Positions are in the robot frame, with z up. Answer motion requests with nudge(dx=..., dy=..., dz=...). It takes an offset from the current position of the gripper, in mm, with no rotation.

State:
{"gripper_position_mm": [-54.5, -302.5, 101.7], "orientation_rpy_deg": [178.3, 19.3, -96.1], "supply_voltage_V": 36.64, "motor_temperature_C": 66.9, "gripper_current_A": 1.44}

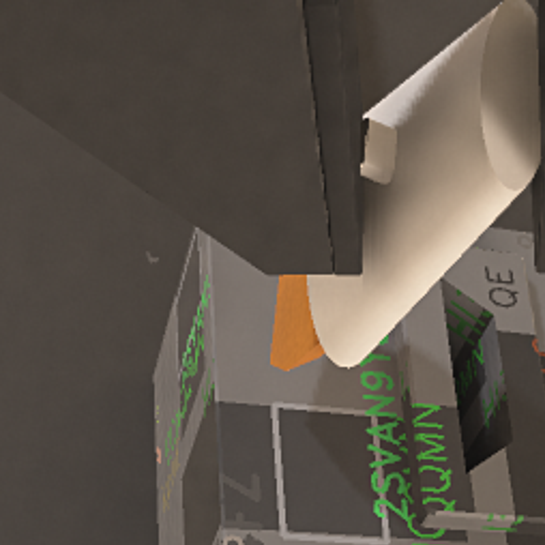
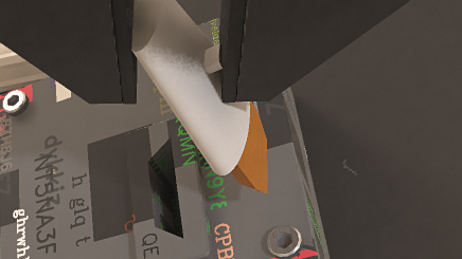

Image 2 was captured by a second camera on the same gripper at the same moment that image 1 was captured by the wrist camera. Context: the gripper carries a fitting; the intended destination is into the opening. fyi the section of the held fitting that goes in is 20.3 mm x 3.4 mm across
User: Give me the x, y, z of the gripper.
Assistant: [-54.5, -302.5, 101.7]
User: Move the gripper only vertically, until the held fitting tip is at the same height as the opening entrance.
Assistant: nudge(dx=0.0, dy=0.0, dz=-3.3)
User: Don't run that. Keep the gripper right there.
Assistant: nudge(dx=0.0, dy=0.0, dz=0.0)
